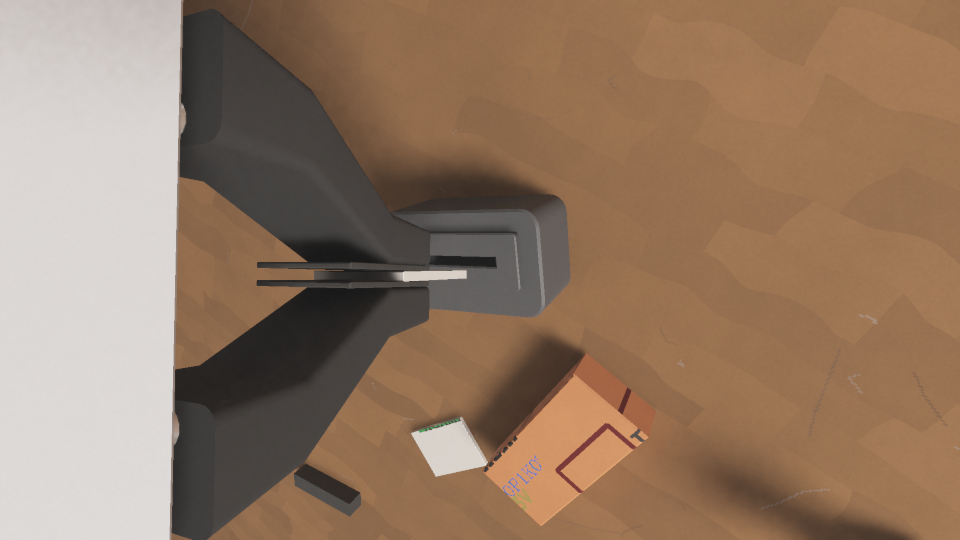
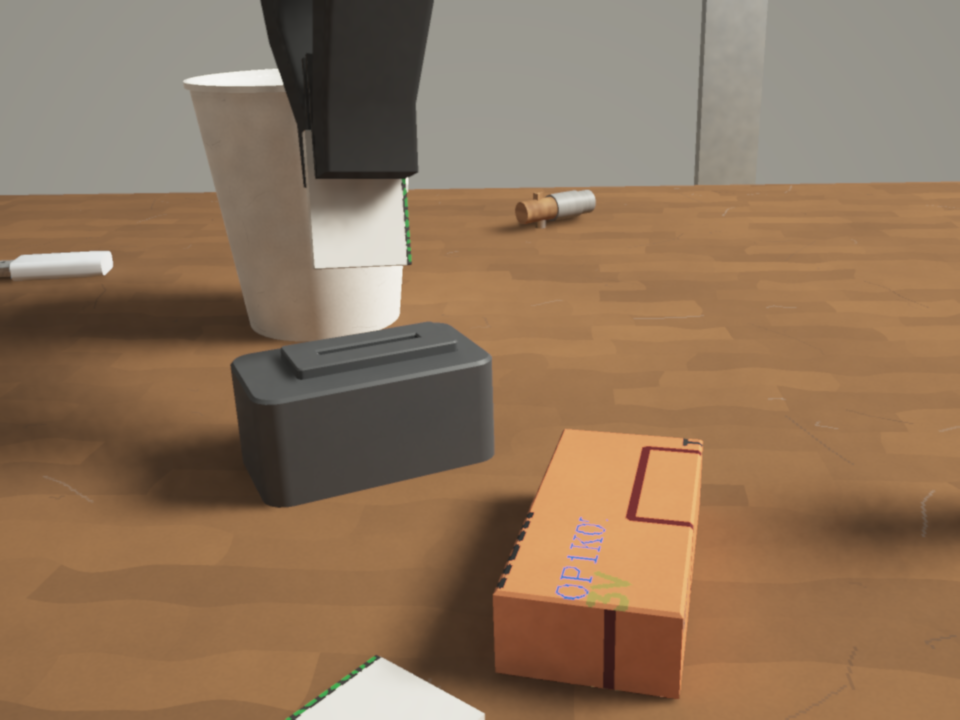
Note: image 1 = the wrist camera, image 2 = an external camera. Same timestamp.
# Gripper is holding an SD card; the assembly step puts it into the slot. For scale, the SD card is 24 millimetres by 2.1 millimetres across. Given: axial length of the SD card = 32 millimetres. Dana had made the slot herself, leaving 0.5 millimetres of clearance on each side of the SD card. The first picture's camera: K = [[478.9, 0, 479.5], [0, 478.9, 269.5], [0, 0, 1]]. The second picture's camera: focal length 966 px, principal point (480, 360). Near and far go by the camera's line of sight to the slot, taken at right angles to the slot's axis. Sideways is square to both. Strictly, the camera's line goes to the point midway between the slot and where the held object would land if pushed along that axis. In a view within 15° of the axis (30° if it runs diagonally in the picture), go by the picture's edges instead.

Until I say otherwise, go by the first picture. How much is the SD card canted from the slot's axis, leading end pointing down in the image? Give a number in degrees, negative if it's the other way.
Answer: 13

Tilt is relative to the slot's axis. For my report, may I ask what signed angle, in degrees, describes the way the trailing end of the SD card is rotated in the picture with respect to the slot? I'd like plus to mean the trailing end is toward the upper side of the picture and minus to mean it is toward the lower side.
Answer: +13°

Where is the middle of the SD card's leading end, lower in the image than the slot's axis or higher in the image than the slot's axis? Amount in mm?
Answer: higher, 1 mm

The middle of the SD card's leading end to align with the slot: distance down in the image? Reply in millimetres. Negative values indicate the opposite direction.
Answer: 1

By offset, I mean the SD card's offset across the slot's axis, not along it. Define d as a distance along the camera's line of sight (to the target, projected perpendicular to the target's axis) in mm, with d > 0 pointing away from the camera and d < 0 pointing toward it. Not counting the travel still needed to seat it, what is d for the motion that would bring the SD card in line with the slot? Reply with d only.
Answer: 1

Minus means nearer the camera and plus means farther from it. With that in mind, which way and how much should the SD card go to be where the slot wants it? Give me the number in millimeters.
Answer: +1 mm

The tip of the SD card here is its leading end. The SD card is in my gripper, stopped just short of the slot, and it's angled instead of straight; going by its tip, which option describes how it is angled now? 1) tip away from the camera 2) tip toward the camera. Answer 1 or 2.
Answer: 1

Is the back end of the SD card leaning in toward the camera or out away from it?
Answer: toward
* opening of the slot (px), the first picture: (459, 261)
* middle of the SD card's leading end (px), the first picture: (427, 273)
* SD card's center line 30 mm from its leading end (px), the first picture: (362, 275)
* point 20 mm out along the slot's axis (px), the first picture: (424, 281)
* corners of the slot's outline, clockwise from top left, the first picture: (425, 255), (494, 257), (495, 267), (427, 264)
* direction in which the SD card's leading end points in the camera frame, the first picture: [0.39, -0.01, 0.92]
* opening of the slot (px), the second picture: (368, 343)
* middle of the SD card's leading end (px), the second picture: (363, 267)
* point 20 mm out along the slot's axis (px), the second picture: (362, 263)
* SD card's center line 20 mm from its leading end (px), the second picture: (357, 182)
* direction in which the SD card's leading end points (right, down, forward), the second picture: [0.07, 1.00, 0.05]
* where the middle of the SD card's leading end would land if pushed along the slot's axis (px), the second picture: (368, 340)
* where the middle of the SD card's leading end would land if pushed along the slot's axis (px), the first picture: (460, 255)
